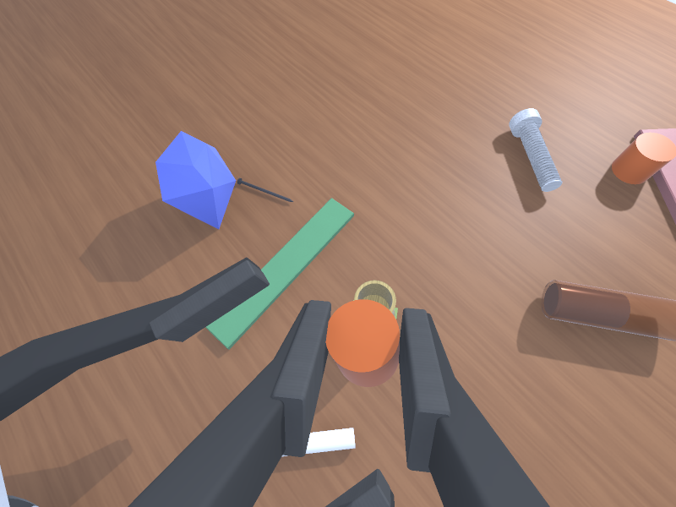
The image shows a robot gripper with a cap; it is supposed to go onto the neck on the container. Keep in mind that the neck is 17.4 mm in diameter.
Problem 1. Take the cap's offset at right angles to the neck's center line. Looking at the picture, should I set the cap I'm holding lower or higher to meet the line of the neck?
higher
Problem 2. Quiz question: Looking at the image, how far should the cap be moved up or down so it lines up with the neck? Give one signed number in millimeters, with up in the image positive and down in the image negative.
+23.6 mm
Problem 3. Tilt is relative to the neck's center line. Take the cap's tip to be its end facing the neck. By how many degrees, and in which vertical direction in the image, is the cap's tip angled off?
6.5° down
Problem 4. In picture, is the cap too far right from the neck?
No
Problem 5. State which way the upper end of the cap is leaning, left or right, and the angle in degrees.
Left, 5.5 degrees
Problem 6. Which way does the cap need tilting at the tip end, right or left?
Left
